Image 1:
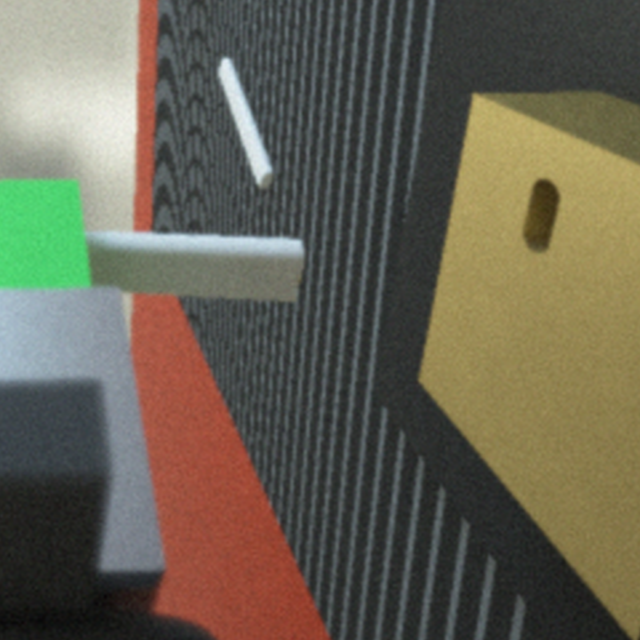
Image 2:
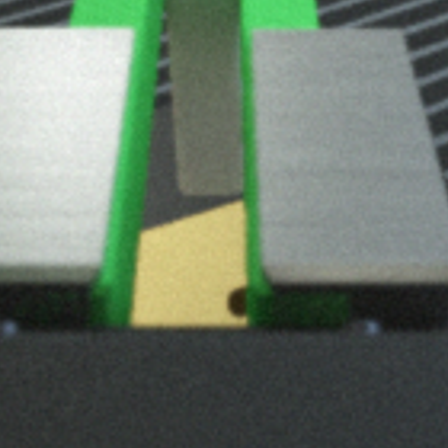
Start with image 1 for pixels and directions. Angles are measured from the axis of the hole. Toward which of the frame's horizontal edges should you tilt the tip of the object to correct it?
Toward the top edge

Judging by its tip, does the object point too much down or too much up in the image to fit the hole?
down

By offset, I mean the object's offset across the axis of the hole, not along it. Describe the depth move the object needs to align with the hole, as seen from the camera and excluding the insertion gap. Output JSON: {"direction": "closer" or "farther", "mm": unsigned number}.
{"direction": "closer", "mm": 5.0}

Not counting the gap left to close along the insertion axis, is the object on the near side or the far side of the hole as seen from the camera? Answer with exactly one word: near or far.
far

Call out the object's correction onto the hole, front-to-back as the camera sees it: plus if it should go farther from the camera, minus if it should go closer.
-5.0 mm

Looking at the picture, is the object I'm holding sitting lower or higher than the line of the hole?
lower

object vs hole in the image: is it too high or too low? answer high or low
low

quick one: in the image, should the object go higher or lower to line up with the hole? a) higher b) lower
a

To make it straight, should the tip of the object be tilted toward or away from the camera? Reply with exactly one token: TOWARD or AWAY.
AWAY

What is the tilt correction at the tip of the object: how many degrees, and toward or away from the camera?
6° away from the camera
